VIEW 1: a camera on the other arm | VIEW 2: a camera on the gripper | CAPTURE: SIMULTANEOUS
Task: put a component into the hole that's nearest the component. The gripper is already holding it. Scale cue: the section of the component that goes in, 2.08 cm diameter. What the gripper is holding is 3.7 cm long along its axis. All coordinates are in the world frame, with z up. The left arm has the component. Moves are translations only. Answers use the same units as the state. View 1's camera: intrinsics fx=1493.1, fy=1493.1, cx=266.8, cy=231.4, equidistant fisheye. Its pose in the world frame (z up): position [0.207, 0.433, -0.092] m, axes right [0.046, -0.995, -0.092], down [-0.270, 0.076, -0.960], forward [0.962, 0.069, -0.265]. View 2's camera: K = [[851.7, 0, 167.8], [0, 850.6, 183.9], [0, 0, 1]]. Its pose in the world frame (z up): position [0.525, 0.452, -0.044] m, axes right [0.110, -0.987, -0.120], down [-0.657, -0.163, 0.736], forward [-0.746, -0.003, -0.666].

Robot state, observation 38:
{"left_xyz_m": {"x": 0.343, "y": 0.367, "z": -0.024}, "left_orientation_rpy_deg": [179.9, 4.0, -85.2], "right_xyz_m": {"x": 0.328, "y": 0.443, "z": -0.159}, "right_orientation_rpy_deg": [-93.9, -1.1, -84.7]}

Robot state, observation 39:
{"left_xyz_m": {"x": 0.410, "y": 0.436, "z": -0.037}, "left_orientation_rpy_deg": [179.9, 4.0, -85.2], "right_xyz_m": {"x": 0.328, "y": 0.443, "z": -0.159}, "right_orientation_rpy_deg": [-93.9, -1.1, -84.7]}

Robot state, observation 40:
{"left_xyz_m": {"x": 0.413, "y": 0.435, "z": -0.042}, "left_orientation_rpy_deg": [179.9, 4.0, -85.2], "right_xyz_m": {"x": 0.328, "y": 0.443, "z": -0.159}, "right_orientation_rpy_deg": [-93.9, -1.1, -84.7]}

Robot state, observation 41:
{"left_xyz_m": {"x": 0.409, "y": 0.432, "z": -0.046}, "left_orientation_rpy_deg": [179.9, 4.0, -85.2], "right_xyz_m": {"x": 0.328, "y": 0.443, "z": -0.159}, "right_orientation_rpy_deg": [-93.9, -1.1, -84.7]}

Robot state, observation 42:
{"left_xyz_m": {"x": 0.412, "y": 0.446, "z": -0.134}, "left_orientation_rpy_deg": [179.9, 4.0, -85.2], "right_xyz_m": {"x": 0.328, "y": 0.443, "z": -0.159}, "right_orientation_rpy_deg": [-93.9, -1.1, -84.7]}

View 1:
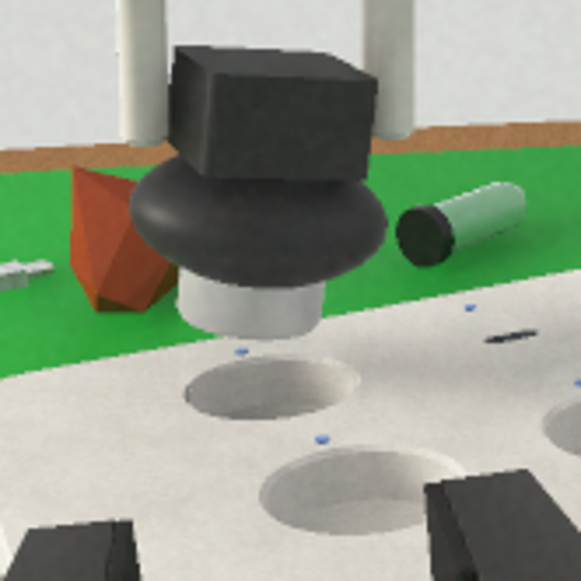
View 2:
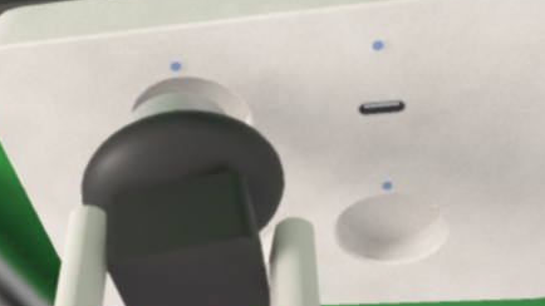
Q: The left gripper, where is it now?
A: {"x": 0.412, "y": 0.446, "z": -0.134}
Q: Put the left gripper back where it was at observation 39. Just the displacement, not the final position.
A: {"x": -0.002, "y": -0.010, "z": 0.097}
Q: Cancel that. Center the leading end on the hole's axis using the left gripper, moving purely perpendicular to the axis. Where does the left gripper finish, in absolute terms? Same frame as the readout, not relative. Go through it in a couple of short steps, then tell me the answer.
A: Now at {"x": 0.412, "y": 0.446, "z": -0.134}
Move by {"x": -0.006, "y": -0.003, "z": 0.000}
x: 0.412 - 0.006 = 0.406
y: 0.446 - 0.003 = 0.443
z: -0.134 + 0.000 = -0.134
Answer: {"x": 0.406, "y": 0.443, "z": -0.134}
